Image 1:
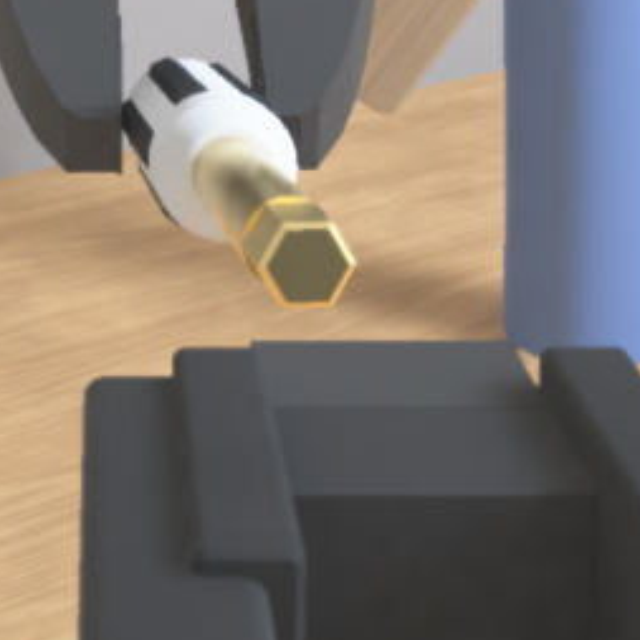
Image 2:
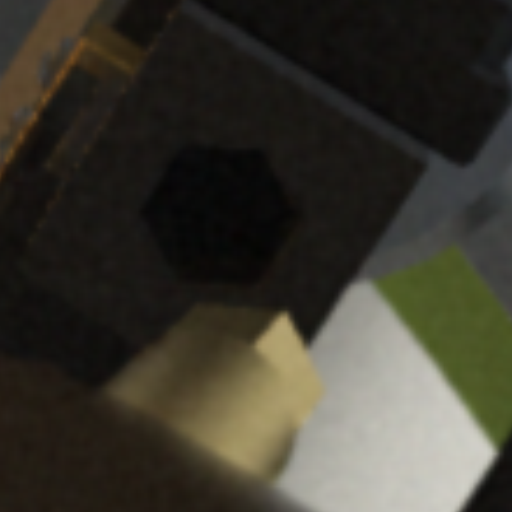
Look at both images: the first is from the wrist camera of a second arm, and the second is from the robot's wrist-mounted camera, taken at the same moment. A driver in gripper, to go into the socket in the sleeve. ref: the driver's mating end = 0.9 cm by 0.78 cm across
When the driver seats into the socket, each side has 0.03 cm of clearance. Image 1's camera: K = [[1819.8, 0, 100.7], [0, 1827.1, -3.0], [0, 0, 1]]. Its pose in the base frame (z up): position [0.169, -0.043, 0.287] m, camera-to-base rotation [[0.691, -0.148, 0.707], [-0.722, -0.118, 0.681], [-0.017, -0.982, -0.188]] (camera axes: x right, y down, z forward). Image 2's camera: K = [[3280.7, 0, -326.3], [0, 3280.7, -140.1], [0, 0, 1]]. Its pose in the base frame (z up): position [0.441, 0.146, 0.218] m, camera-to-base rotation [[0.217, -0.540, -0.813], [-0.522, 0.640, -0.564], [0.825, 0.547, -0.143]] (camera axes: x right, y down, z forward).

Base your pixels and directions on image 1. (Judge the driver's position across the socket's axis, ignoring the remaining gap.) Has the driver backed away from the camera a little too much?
No
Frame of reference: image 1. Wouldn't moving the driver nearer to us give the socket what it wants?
No
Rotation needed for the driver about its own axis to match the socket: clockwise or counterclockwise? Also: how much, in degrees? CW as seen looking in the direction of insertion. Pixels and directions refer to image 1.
0°
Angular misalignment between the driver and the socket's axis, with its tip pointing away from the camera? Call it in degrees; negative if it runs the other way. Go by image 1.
-5
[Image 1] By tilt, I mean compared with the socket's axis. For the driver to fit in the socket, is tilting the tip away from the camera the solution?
Yes
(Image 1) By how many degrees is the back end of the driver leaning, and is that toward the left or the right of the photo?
6°, toward the left.
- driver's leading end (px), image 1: [308, 266]
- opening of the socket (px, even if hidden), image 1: [377, 453]
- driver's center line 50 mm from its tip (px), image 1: [229, 172]
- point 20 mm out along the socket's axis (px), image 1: [341, 349]
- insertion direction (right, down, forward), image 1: [0.00, 0.19, -0.98]
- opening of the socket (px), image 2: [218, 217]
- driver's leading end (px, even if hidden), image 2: [240, 380]
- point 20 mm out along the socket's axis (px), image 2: [205, 276]
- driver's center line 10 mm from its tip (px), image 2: [204, 420]
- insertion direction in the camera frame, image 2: [0.20, -0.06, 0.98]
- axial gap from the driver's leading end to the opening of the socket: 30.3 mm
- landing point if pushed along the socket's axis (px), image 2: [255, 275]
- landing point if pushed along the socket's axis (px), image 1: [354, 405]
